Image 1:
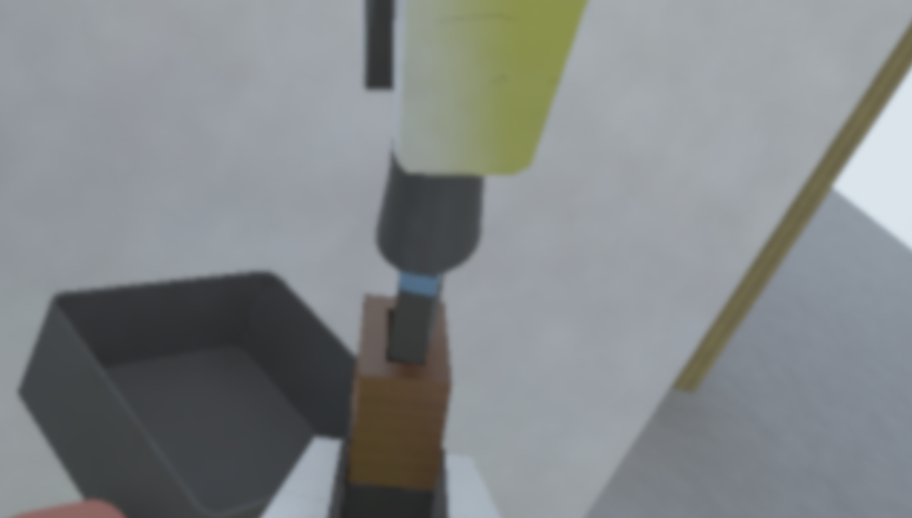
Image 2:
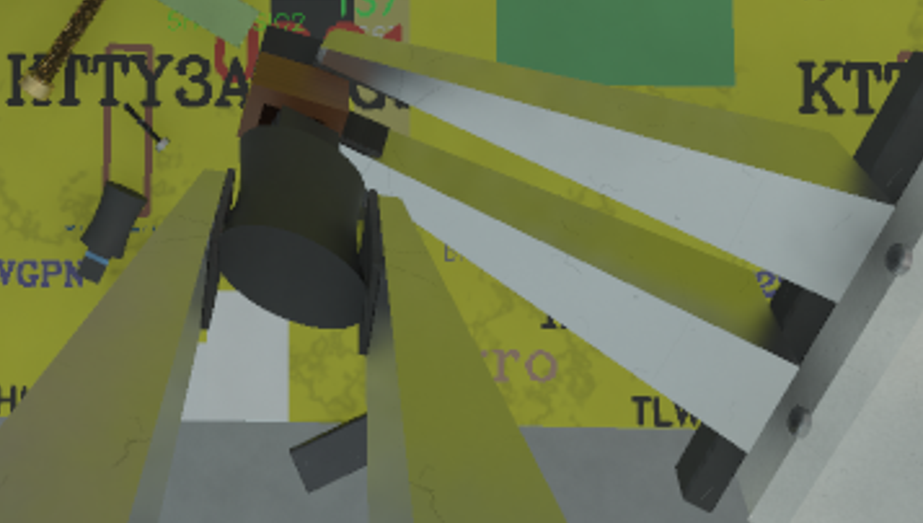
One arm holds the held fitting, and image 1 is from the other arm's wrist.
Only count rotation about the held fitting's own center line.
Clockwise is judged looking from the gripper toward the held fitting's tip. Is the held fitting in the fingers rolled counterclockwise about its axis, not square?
No

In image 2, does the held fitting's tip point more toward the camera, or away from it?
Away
